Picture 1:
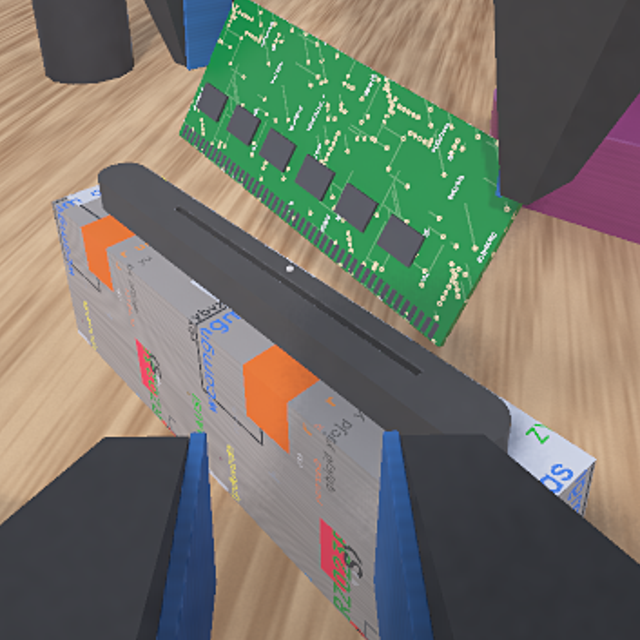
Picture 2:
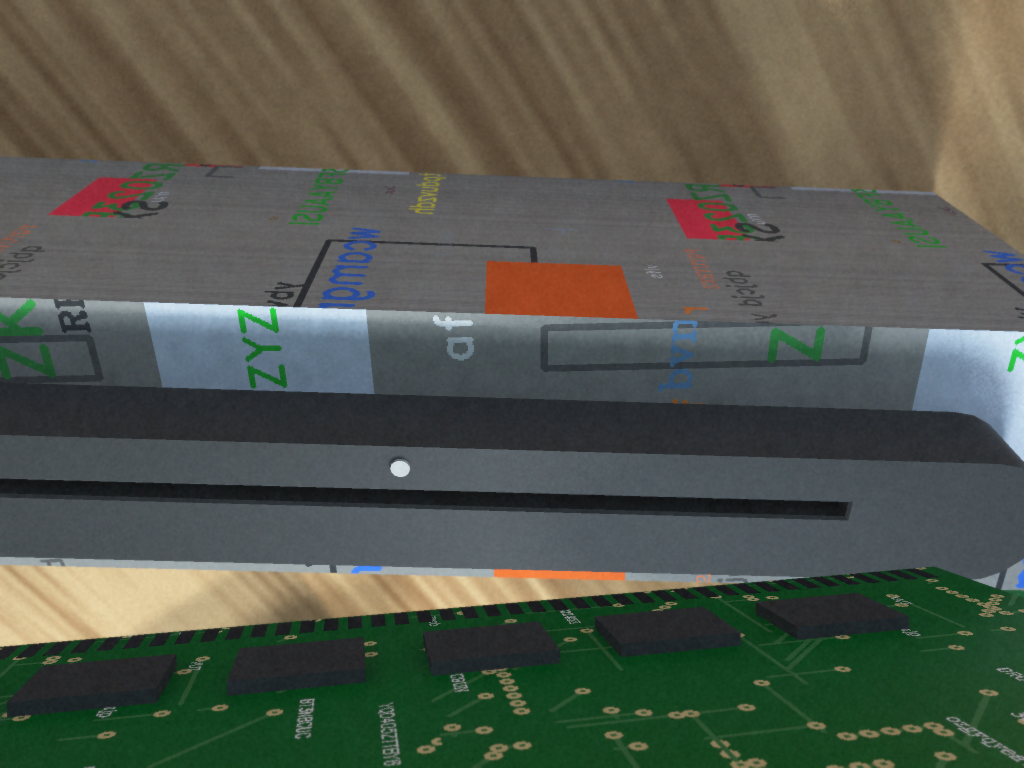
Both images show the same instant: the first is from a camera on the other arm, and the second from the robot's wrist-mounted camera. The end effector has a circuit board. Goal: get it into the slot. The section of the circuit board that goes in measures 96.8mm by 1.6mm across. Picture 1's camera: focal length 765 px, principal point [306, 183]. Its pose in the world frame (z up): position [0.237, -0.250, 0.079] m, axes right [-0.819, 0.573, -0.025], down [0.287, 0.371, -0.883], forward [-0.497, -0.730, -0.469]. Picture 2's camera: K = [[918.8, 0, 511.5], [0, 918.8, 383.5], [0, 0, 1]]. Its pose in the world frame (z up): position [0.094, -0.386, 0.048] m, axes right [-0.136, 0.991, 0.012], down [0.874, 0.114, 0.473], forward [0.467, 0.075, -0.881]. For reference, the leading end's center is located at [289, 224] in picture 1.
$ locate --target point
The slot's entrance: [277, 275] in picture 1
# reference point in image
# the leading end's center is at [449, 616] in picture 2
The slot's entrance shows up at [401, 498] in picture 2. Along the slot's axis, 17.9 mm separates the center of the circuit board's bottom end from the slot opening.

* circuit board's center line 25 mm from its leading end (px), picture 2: [491, 723]
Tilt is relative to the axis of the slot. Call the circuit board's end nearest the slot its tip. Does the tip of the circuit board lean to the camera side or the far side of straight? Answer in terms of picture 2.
It leans to the far side, by 28°.
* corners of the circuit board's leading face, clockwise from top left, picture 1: [183, 138], [187, 139], [433, 339], [429, 340]
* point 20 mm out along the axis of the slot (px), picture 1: [274, 207]
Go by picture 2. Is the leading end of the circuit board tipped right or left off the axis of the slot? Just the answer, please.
left
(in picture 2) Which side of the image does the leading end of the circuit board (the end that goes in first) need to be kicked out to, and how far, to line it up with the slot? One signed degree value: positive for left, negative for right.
-6°
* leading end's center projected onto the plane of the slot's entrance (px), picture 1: [292, 285]
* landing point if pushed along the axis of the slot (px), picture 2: [457, 500]
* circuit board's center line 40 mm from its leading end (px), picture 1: [362, 72]
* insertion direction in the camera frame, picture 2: [-0.01, -0.47, 0.88]
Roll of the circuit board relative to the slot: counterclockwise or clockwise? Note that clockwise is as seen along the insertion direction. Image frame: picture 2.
counterclockwise
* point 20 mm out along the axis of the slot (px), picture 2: [379, 630]
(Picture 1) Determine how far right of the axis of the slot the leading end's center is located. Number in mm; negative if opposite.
3.6
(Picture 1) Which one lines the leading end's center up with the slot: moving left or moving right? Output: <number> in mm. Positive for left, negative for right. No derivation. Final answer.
3.6
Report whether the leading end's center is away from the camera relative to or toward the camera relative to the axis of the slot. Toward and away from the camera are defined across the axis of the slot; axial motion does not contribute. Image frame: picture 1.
toward
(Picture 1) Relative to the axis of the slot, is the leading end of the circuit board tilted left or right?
left
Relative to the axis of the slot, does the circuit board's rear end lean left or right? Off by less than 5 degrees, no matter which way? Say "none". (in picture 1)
right
